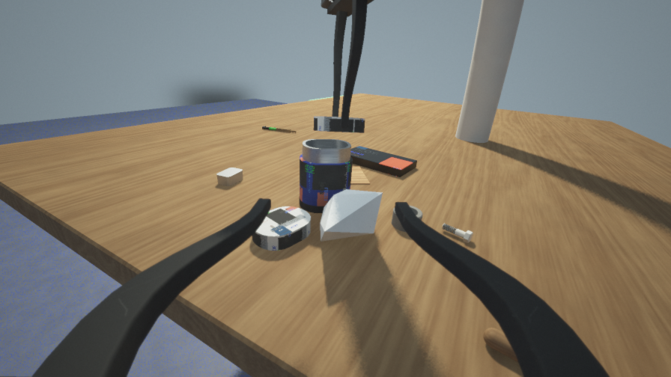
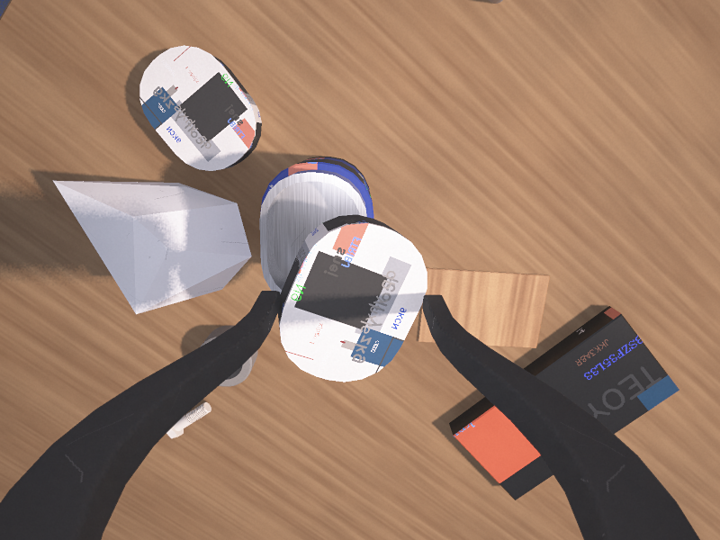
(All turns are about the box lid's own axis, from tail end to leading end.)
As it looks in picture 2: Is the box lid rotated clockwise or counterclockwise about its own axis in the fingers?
Clockwise
